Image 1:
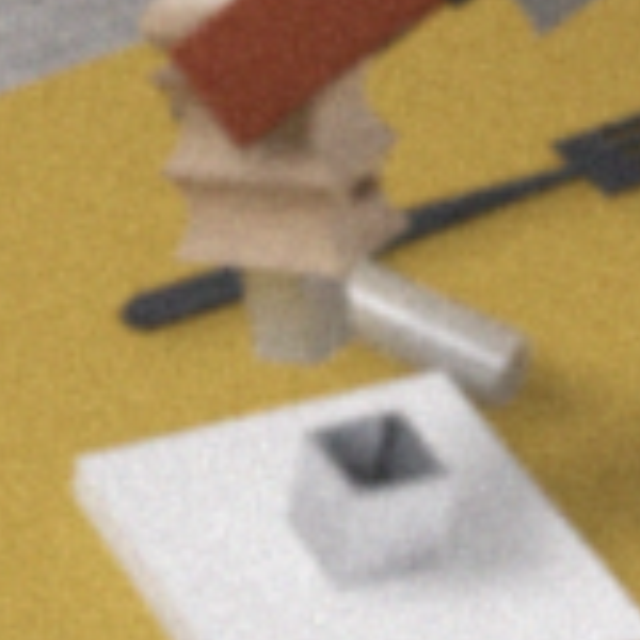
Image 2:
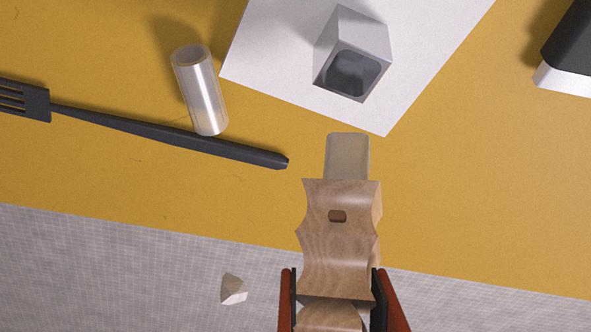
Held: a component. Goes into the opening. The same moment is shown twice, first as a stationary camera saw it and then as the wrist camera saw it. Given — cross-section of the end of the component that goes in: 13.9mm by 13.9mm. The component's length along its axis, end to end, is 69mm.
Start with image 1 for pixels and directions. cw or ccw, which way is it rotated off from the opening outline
ccw
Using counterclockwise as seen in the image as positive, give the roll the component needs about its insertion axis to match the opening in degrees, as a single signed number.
-32.7
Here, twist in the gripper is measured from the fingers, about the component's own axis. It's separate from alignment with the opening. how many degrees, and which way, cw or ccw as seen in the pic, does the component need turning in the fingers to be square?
10.4° cw
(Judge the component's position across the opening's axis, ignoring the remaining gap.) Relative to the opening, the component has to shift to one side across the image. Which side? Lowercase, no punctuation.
right
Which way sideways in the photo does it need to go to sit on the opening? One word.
right
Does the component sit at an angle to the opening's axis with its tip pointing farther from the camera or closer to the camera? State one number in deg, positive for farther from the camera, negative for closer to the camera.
-14.8
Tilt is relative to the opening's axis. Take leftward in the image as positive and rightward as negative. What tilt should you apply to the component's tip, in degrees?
15.7°
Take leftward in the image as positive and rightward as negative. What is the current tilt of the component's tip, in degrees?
-15.7°
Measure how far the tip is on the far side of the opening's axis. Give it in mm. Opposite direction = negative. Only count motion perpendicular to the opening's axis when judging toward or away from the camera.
9.0
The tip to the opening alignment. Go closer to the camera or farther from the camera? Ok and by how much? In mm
9.0 mm closer
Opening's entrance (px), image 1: (377, 452)
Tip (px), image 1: (305, 347)
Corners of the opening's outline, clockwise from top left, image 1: (314, 433), (396, 413), (442, 471), (359, 491)
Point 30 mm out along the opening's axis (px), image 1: (403, 318)
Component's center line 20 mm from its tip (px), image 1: (290, 240)
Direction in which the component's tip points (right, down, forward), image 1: [0.21, 0.91, 0.36]
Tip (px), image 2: (349, 141)
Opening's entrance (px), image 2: (351, 74)
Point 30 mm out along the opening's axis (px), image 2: (355, 138)
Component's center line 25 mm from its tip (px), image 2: (343, 213)
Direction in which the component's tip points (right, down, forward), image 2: [0.11, -0.92, 0.37]
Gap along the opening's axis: 13.0 mm
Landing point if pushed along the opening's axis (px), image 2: (347, 115)
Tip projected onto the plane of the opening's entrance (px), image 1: (295, 403)
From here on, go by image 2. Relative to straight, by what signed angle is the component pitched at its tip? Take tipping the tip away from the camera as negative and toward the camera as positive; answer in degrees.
+20.5°
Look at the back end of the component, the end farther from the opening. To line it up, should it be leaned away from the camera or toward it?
Toward it
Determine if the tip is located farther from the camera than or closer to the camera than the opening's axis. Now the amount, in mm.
17.5 mm farther
